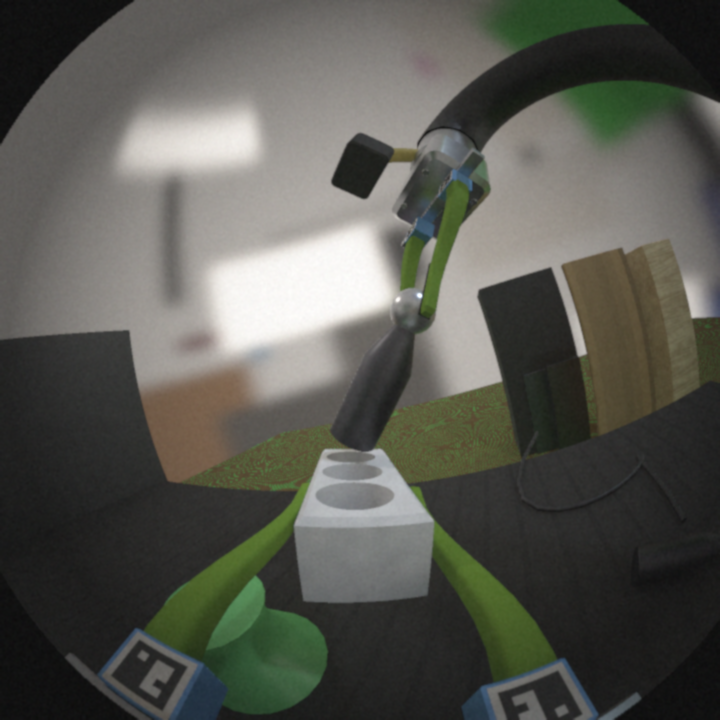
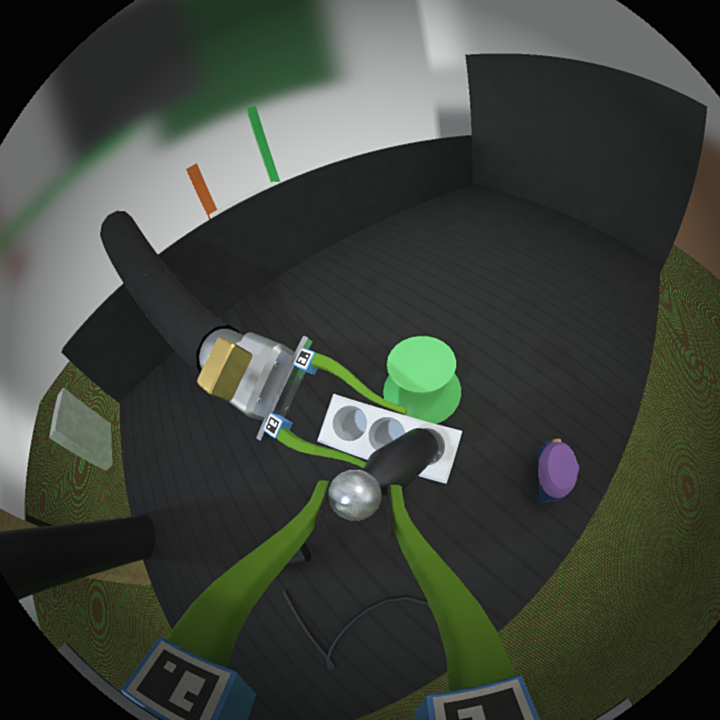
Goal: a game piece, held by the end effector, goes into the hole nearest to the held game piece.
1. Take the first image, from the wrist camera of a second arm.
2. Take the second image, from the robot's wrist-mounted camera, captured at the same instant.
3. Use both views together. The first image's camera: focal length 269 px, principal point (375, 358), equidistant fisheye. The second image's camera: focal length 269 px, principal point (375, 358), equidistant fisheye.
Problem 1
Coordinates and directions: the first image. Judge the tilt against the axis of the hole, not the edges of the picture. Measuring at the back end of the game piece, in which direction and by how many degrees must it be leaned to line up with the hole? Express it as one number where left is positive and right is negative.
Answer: +24°

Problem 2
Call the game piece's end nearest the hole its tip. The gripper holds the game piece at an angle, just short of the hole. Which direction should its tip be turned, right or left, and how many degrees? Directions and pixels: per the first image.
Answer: Right, 24 degrees
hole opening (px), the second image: (425, 446)
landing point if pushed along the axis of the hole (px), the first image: (352, 458)
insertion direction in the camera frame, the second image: [0.18, 0.32, 0.93]
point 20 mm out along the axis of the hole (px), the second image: (425, 447)

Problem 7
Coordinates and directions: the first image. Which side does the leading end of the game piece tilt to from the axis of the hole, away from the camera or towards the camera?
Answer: away
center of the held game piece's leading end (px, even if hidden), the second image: (420, 446)
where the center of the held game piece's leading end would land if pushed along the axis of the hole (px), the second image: (420, 446)
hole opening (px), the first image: (350, 456)
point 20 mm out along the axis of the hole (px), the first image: (350, 418)
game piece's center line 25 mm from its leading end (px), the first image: (373, 394)
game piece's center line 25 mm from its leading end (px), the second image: (402, 460)
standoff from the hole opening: 0.0101 m
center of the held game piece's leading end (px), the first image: (352, 438)

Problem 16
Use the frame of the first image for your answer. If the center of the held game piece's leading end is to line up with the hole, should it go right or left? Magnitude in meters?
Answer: 0.0006 m left

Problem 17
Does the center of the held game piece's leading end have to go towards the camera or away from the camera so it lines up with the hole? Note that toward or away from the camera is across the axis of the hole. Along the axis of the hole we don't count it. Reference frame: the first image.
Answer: away

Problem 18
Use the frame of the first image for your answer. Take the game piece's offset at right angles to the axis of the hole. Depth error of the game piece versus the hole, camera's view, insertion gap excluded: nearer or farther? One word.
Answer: nearer
